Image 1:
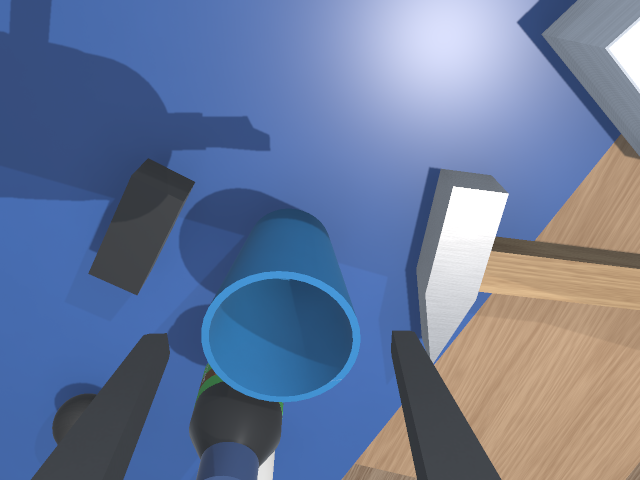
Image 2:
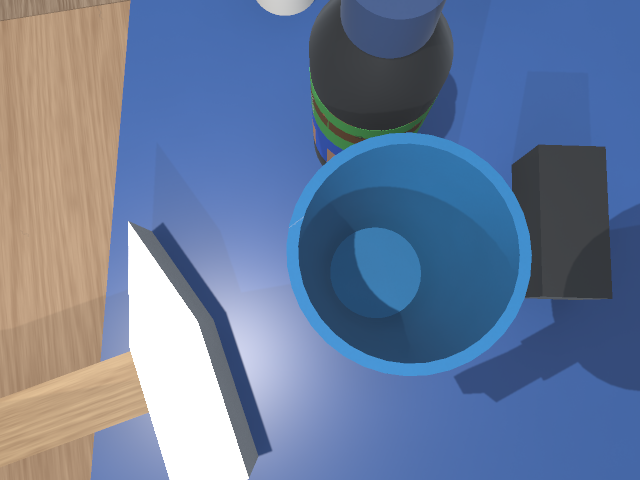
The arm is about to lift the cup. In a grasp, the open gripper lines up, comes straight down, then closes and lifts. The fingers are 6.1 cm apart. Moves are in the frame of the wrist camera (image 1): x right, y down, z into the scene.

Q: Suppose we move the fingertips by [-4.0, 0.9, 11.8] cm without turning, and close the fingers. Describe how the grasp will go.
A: It's held firmly, and lifts cleanly.

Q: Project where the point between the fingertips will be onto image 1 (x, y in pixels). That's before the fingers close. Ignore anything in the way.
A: [216, 315]
